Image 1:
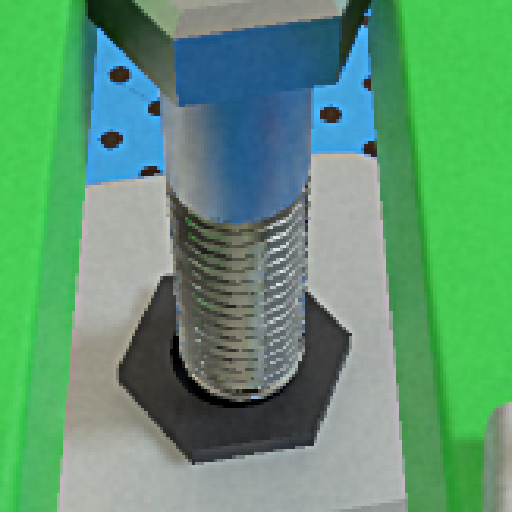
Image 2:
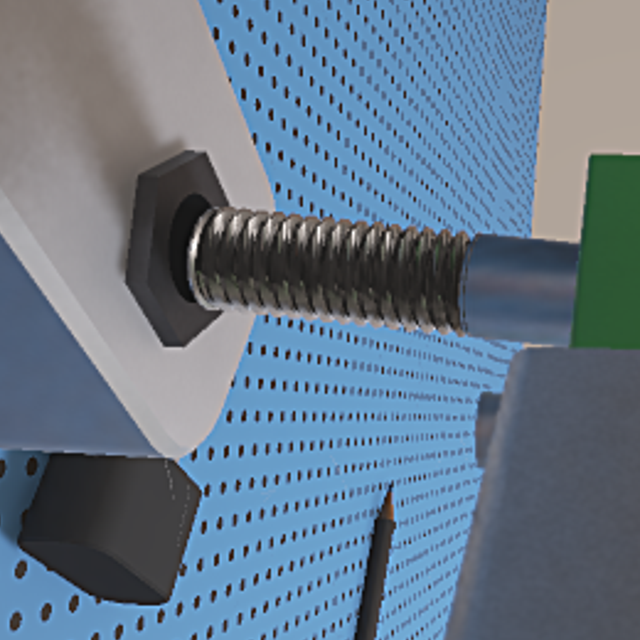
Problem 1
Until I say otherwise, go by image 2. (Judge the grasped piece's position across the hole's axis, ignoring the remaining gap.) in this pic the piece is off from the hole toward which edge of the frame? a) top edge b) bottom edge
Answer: b
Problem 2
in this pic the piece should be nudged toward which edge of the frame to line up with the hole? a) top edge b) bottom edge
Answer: a
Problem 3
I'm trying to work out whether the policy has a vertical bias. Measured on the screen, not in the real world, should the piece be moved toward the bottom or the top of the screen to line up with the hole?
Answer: Top
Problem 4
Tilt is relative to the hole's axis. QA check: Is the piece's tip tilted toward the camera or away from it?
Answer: The tip is tilted 4° away from the camera.
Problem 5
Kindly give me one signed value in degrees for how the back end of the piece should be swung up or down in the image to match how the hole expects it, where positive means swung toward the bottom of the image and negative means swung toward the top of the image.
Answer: -3°
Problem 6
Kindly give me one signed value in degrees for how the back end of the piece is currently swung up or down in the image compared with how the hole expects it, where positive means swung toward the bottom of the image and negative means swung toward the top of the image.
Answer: +3°
